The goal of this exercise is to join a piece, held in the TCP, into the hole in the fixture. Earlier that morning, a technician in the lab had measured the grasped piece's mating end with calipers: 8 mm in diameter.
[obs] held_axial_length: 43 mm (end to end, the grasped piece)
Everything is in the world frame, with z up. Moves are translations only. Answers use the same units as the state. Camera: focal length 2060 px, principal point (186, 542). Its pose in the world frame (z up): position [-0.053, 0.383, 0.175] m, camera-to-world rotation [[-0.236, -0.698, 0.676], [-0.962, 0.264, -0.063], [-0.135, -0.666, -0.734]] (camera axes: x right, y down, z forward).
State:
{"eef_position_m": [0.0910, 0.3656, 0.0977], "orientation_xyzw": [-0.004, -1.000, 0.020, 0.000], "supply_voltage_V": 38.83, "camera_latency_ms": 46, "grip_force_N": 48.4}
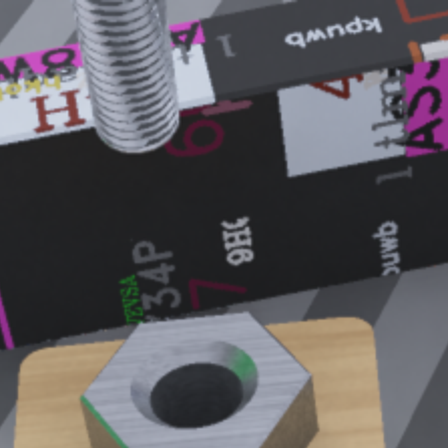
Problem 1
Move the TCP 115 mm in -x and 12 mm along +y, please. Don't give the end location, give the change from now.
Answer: [-0.1150, 0.0120, 0.0000]

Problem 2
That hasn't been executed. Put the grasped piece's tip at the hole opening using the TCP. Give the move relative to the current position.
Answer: [-0.0079, 0.0002, -0.0260]
